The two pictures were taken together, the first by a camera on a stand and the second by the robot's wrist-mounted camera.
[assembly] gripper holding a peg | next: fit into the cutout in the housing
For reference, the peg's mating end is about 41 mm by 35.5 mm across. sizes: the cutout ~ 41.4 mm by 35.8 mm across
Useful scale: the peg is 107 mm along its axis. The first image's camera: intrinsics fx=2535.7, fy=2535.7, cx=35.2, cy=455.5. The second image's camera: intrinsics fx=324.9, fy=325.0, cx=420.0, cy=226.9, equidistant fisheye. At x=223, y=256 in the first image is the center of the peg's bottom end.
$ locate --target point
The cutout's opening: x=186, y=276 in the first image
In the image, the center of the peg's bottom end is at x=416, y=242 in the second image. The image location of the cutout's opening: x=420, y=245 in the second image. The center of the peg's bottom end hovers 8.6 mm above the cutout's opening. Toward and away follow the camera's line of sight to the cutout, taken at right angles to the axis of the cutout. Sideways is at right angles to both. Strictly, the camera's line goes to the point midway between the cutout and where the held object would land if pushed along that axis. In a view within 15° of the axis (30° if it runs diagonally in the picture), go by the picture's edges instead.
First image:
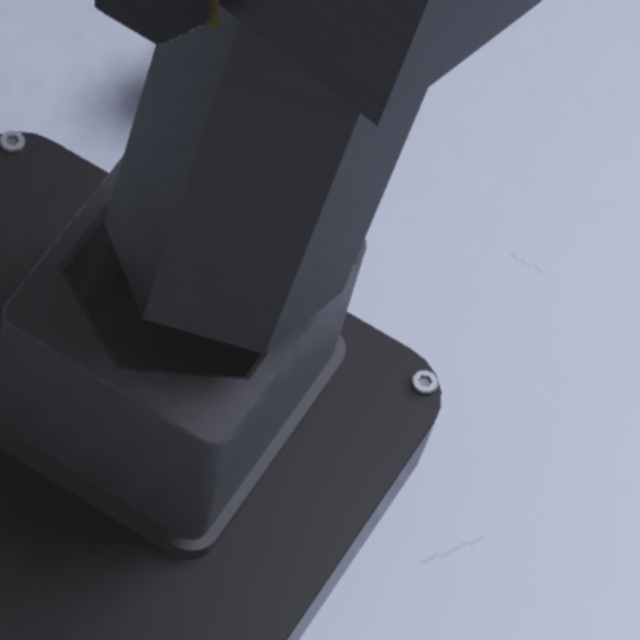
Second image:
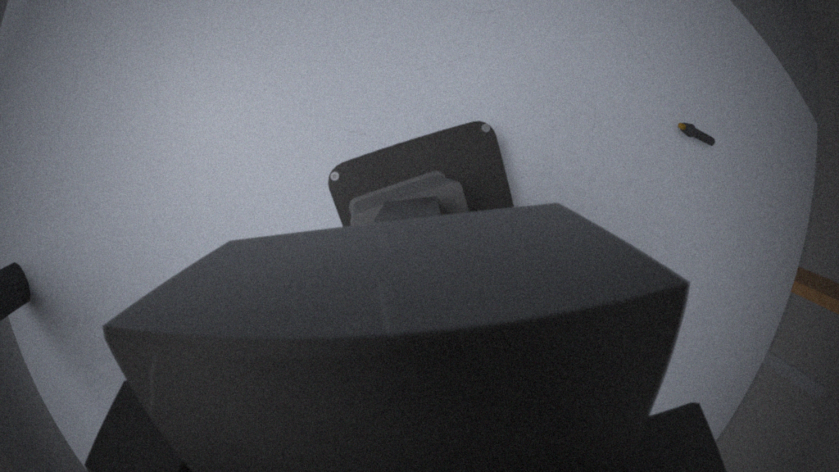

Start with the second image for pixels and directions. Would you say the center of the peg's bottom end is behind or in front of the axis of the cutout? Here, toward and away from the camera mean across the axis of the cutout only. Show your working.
The second image: leading end at x=416, y=242, cutout at x=420, y=245
The first image: leading end at x=223, y=256, cutout at x=186, y=276
Let g be the gap along the axis, d the offset away from the second image's camera, and s the offset to the right in the second image
s ≈ -0.7 mm
In the second image it looks -2.1 mm out along the axis: 0.33 g + 0.94 d + 0.01 s = -2.1
In the first image it looks 4.3 mm out along the axis: 0.53 g + 0.16 d - 0.84 s = 4.3
Solving: g = 8.6 mm, d = -5.2 mm
Answer: in front

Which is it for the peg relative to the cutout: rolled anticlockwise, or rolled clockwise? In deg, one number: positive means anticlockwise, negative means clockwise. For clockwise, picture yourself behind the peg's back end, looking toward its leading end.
-10
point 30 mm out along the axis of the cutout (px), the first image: x=206, y=177
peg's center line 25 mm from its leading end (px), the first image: x=259, y=154
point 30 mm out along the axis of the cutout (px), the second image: x=435, y=270
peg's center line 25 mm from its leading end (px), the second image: x=414, y=265
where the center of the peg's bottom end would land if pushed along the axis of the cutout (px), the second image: x=413, y=236
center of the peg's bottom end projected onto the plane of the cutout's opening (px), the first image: x=217, y=283

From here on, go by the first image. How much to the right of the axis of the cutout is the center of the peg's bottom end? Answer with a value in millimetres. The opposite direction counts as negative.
5.3

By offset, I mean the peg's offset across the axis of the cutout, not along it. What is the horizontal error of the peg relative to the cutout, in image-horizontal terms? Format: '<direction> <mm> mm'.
right 5.3 mm
